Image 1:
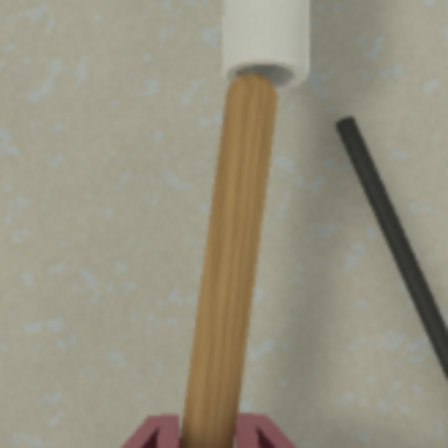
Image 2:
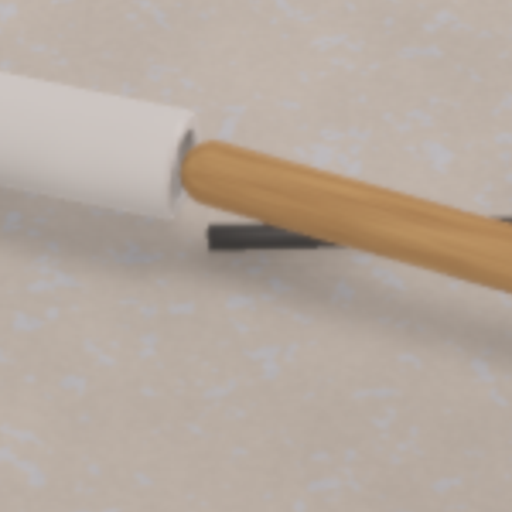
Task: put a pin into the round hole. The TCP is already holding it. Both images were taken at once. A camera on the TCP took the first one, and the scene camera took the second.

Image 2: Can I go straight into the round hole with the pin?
No. Tilt the pin's rear end 4.3 deg toward the top of the picture and 4.2 deg to the far side, pivoting on its tip. Move the pin 0.13 cm to the far side. Then push it straight in.
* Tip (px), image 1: (254, 75)
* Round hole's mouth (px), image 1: (265, 76)
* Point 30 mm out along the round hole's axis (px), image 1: (260, 371)
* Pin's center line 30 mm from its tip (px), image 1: (216, 370)
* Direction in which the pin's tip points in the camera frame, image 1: [0.13, -0.96, 0.26]
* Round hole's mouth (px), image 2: (184, 166)
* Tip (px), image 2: (183, 164)
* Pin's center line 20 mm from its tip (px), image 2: (427, 234)
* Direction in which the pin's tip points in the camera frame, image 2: [-0.92, -0.24, 0.32]
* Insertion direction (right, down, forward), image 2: [-0.95, -0.17, 0.25]
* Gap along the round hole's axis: 0.02 cm
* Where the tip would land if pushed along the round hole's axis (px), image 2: (180, 164)
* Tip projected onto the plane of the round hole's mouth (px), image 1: (254, 73)
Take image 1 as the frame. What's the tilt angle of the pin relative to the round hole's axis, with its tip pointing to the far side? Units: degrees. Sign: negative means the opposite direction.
-1.2
